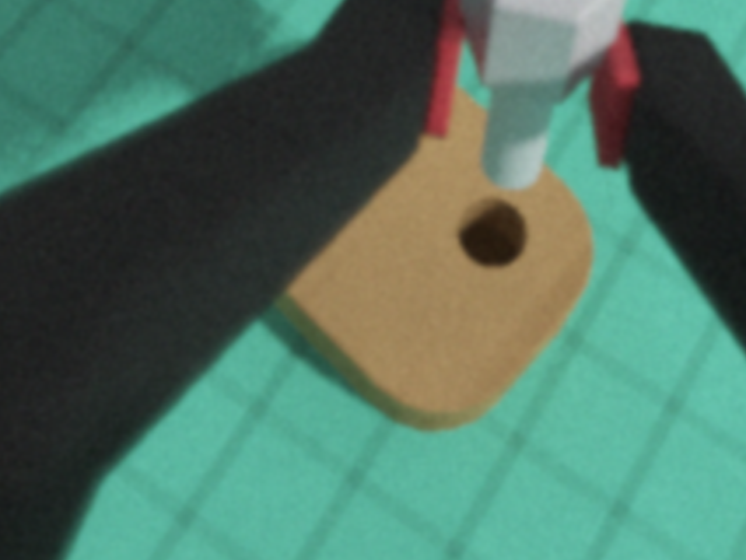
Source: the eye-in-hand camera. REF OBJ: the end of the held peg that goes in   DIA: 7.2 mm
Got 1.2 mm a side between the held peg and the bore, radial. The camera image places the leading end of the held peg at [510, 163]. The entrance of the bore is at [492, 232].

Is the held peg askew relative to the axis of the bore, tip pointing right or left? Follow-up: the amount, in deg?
right, 3°
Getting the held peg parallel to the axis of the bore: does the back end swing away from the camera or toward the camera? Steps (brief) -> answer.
If it were straight, the held peg would be seen about 20° from end-on
It's seen about 26° from end-on
Its back end leans 26 - 20 = 6° away from the camera, so its tip points toward the camera
Answer: toward
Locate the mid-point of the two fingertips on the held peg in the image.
[528, 42]
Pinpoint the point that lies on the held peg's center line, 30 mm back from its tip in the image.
[534, 35]
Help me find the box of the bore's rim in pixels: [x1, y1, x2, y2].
[457, 197, 527, 268]
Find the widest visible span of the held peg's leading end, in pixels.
48 px
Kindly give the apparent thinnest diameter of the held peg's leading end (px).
43 px
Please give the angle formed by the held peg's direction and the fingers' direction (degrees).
47°
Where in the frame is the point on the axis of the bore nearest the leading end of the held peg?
[515, 165]
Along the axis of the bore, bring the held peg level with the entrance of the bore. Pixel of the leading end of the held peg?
[487, 231]
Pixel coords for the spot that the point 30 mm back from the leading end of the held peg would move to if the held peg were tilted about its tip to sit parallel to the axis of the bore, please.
[541, 66]
